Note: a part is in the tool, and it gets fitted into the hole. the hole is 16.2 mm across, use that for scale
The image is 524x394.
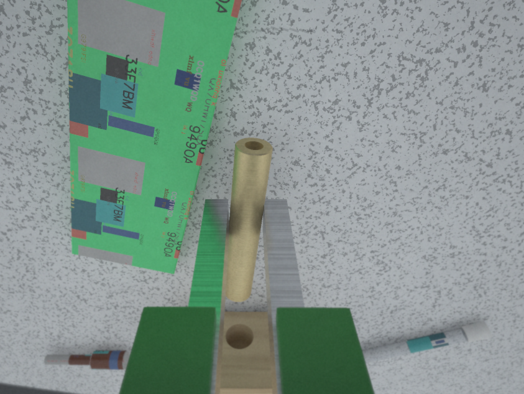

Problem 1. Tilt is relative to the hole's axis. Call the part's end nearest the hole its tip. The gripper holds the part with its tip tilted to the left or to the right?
The tip is tilted to the left.
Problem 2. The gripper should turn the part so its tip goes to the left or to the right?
So the tip goes to the right.
